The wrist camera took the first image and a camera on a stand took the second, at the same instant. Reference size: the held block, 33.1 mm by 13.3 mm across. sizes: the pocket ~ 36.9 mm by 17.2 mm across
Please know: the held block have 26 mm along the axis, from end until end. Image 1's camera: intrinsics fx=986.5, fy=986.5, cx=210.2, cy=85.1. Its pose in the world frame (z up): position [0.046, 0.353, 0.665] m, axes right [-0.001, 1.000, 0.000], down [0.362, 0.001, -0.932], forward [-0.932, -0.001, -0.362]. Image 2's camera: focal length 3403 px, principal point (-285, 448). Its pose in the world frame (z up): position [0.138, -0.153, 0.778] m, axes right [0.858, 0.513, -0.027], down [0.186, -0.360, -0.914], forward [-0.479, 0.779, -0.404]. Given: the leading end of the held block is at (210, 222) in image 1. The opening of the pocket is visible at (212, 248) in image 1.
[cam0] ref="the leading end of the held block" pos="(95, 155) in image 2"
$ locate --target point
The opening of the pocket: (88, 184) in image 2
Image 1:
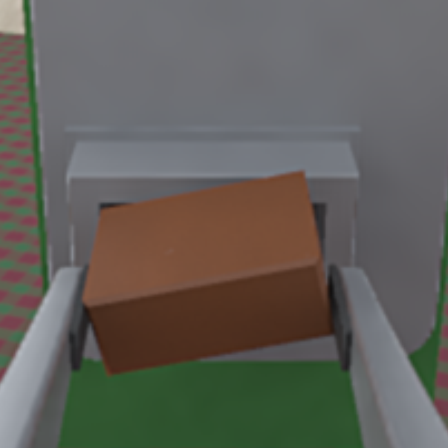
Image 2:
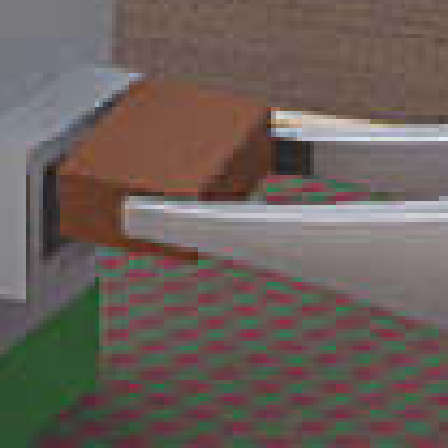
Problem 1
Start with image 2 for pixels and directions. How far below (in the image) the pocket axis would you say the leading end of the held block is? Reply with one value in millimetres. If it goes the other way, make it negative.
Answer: -5.2

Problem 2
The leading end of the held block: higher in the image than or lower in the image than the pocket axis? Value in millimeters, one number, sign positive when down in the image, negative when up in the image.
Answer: -5.2

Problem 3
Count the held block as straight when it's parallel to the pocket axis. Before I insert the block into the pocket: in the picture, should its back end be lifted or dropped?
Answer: Lifted

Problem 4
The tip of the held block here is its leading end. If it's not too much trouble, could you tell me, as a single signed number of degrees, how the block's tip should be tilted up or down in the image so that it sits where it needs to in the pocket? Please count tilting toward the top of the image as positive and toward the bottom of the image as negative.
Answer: -2°

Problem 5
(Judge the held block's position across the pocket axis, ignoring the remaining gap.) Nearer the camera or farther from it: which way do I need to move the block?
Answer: Farther from it.

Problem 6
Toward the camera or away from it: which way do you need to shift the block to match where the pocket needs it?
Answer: Away

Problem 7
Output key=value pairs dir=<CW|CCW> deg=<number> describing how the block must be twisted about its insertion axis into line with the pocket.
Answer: dir=CW deg=13

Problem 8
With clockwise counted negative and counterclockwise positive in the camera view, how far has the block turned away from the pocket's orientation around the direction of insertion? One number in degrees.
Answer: +13°

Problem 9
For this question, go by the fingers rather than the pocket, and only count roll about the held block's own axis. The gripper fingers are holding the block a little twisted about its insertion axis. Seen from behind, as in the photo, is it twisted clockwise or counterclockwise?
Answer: Counterclockwise

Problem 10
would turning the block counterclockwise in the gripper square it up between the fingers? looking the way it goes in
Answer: no

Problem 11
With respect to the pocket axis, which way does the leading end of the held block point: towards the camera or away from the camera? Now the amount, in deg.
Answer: 1° towards

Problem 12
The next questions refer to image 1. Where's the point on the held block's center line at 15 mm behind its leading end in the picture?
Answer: (210, 275)

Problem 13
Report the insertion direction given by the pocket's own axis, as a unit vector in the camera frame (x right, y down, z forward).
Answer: [0.00, -0.36, 0.93]

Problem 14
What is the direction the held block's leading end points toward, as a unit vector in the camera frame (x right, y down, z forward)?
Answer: [0.00, -0.40, 0.92]

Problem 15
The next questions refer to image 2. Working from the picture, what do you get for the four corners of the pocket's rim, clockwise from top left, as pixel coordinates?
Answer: (42, 169), (134, 107), (132, 199), (41, 264)

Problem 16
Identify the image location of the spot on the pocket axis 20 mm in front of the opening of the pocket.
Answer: (195, 202)

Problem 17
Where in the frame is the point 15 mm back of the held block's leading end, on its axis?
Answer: (176, 171)

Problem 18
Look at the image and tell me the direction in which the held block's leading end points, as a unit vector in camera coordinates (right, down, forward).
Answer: [-0.86, -0.22, 0.46]

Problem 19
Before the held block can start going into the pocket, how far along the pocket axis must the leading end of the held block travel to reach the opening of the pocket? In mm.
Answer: 1.4 mm

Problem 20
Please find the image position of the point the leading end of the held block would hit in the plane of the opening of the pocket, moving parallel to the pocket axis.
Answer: (88, 154)

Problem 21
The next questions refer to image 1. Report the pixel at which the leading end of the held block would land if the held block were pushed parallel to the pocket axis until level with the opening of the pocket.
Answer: (210, 218)

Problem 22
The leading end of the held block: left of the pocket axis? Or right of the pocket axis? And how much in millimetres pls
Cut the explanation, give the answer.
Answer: 0.3 mm left
